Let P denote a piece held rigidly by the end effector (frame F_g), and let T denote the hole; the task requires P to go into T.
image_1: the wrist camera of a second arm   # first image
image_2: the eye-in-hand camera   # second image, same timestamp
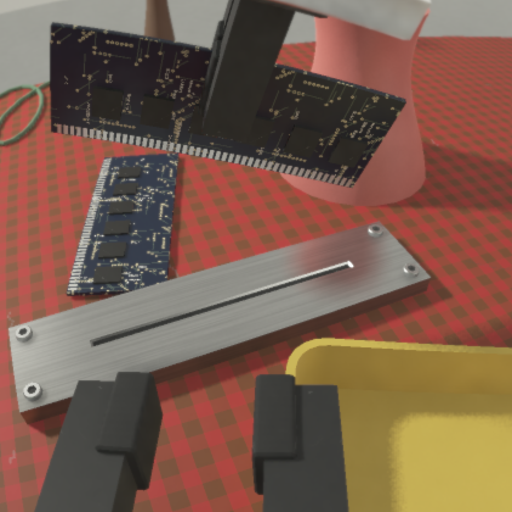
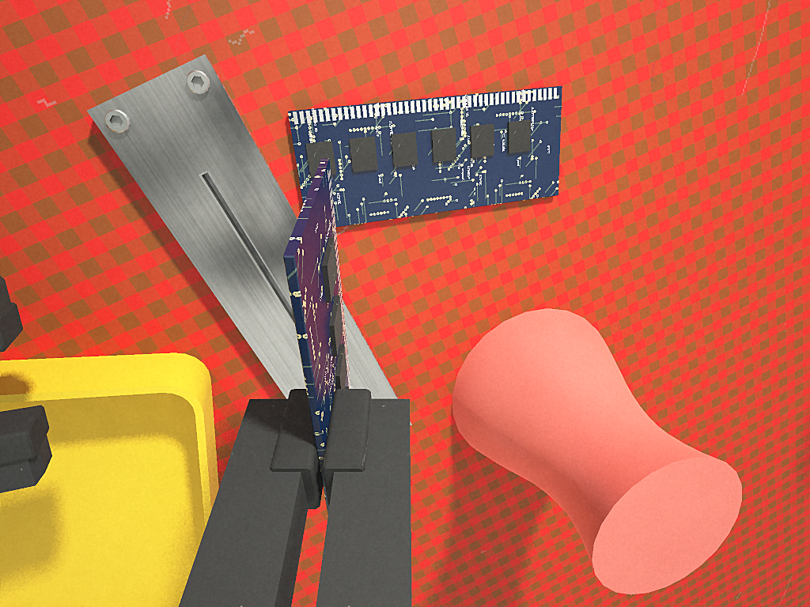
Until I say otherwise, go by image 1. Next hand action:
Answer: Swing the piece's tail end 13° to the left and 16° away from the viewer, pivoting on its leading end. Twist it 22° anticlockwise, as seen from its tail end. Move the piece 4.7 mm to the right and 14.6 mm toward the viewer. Then guide it straight in.
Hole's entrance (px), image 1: (228, 301)
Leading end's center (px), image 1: (205, 156)
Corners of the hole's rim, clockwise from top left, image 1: (97, 339), (343, 263), (346, 267), (98, 343)
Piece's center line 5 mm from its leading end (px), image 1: (209, 145)
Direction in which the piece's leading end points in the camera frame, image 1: [-0.30, 0.49, 0.82]
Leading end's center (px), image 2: (343, 338)
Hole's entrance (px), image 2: (283, 301)
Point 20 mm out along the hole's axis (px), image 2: (285, 324)
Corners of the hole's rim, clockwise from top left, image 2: (205, 181), (211, 178), (346, 396), (341, 399)
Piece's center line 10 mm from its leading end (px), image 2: (339, 365)
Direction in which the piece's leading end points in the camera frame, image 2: [0.00, -0.59, 0.80]
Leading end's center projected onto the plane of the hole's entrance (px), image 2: (323, 281)
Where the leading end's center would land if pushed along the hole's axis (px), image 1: (212, 272)
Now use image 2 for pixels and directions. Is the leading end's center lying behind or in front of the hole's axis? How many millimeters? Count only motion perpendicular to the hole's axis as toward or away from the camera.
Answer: 4.7 mm in front
